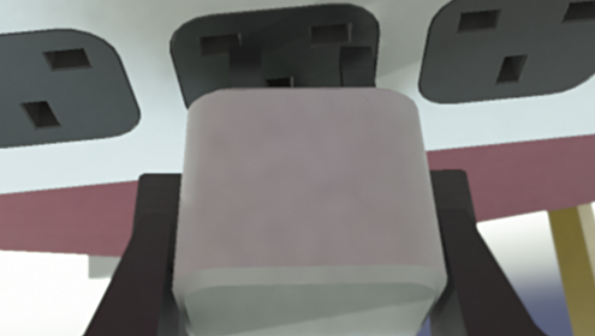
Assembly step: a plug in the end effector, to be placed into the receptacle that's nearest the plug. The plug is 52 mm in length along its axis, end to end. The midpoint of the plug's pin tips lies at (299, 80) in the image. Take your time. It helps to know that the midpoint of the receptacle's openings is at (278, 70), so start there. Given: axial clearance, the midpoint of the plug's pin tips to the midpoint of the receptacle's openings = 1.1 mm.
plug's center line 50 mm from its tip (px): (307, 310)
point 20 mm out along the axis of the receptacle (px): (286, 150)
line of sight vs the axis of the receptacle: 50°
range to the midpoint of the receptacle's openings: 14.1 cm
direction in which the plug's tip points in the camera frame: [-0.03, -0.81, 0.58]
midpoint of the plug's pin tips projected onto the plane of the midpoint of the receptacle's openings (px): (298, 76)
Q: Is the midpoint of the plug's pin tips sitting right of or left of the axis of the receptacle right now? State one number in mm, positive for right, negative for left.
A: 4
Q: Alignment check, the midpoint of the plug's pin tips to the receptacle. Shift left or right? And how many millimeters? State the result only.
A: left, 4 mm
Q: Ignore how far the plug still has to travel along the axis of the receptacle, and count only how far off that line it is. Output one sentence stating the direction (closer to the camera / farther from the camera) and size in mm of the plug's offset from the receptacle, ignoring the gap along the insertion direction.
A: The plug is 3 mm farther from the camera.
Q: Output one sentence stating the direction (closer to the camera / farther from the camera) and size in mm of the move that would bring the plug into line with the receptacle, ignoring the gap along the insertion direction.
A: Move it 3 mm closer to the camera.
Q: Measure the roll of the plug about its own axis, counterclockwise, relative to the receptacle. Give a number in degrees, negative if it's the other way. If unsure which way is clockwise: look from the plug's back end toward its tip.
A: -3
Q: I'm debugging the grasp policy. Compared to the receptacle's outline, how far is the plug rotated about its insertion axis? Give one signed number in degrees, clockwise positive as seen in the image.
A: 3°
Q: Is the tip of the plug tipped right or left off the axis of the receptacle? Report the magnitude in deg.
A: right, 4°
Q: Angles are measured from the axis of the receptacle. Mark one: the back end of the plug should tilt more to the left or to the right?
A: right
